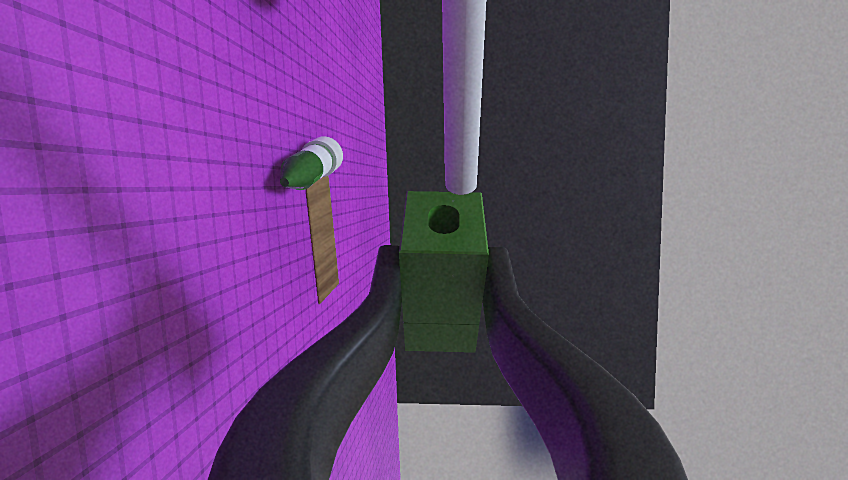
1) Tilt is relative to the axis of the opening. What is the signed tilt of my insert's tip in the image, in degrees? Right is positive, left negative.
2°
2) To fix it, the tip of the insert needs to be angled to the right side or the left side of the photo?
It needs to be angled to the left side.
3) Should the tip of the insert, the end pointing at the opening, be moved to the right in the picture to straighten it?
No
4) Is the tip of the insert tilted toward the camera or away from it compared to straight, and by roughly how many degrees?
Away from the camera, 4°
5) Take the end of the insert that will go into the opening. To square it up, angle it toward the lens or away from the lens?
Toward the lens
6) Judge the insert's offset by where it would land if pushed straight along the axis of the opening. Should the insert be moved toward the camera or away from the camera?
toward the camera
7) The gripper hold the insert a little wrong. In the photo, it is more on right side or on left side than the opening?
Right side
